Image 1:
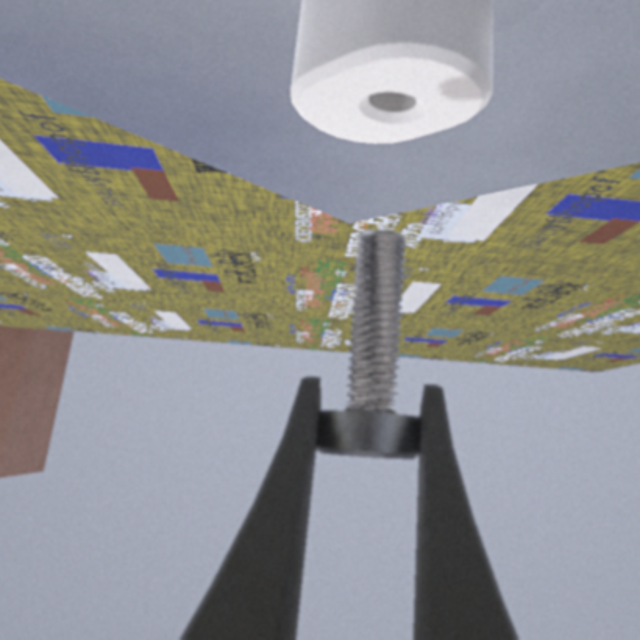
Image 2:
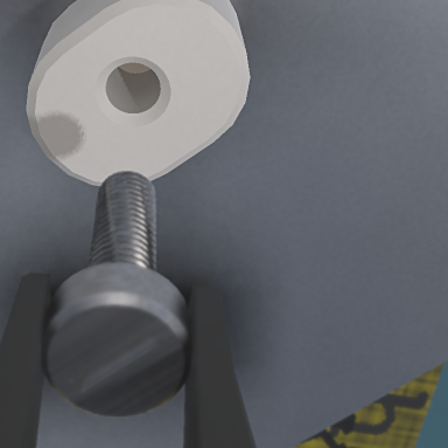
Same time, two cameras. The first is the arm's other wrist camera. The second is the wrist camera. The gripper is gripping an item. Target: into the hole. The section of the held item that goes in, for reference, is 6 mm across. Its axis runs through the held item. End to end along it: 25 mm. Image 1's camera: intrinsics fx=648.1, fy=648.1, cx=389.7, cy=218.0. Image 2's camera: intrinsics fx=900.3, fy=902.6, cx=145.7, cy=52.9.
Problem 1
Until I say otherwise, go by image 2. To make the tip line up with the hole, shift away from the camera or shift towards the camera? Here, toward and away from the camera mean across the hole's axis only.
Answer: Towards
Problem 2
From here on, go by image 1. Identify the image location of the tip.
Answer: (382, 236)
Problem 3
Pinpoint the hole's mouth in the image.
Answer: (392, 108)
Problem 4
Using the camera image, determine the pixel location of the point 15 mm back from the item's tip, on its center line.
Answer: (373, 363)
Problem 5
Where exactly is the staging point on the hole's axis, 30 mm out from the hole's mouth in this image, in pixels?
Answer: (376, 333)
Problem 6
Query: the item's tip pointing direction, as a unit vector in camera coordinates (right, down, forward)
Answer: [0.06, -0.94, 0.32]
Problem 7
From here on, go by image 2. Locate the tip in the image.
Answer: (127, 195)
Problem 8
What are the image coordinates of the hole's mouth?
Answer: (132, 92)
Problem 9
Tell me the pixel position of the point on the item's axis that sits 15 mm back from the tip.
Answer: (121, 284)
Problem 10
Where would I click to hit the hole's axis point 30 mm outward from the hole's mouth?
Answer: (123, 226)
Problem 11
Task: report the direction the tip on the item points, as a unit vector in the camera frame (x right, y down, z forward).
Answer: [0.01, -0.35, 0.94]
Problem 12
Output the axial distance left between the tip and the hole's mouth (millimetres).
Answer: 19 mm
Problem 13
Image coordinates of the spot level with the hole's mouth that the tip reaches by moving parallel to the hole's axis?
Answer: (132, 116)
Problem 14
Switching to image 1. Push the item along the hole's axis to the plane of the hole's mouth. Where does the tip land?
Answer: (391, 96)
